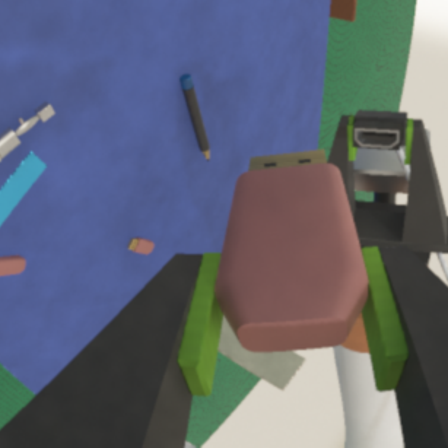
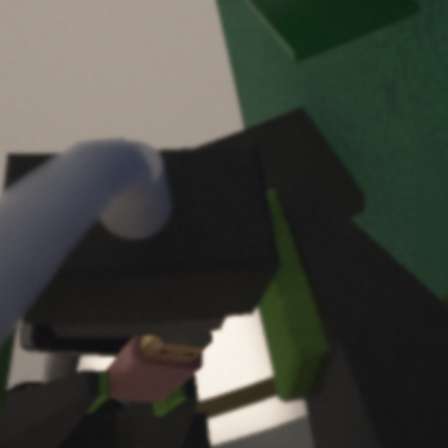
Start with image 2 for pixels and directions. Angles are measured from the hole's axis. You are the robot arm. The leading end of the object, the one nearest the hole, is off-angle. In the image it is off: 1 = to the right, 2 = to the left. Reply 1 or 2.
1

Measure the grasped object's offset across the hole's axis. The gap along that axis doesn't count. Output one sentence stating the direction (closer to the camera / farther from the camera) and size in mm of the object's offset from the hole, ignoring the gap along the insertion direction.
The object is 13.7 mm farther from the camera.

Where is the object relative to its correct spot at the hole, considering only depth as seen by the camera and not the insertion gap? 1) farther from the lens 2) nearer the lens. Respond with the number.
1

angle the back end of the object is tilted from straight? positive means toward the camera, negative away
+13.1°

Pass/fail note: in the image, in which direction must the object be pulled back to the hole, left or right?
Left
